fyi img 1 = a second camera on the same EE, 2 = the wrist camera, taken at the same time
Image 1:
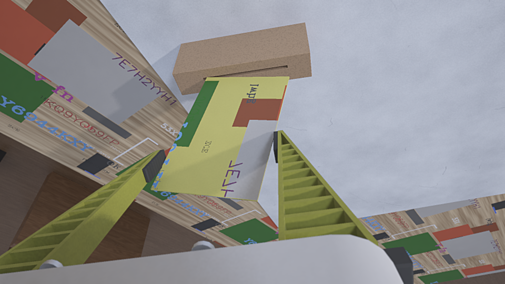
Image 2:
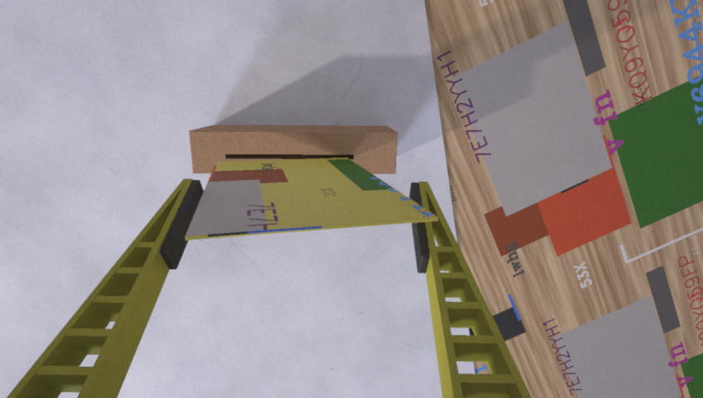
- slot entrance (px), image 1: (244, 72)
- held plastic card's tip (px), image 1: (246, 77)
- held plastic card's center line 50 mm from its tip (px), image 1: (223, 137)
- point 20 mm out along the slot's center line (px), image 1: (243, 93)
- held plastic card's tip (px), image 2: (284, 160)
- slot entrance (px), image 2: (290, 156)
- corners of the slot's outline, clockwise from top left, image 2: (226, 154), (353, 154), (353, 159), (226, 158)
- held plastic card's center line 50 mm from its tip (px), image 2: (299, 188)
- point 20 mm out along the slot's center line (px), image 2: (284, 164)
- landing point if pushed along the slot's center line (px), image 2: (286, 158)
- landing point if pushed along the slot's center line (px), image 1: (247, 71)

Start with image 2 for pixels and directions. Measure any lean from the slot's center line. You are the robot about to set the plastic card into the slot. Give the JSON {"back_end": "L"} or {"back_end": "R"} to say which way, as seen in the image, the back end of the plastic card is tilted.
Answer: {"back_end": "R"}

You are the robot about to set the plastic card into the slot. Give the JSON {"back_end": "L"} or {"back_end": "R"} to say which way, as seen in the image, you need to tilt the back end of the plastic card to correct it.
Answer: {"back_end": "L"}

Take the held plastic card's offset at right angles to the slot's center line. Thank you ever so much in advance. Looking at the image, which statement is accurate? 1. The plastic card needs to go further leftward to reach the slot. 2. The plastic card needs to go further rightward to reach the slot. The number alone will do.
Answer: 2

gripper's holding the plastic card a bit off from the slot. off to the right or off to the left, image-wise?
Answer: to the left

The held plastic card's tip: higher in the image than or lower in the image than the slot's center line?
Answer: lower

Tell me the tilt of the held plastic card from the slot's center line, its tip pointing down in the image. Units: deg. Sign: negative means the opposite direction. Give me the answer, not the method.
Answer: -1

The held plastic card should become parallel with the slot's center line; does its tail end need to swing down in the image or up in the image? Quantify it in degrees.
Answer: up, 1°

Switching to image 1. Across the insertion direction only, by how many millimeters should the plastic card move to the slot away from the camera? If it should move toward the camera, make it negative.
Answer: +1.2 mm

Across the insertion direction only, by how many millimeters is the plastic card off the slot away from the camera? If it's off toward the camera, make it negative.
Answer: -1.2 mm
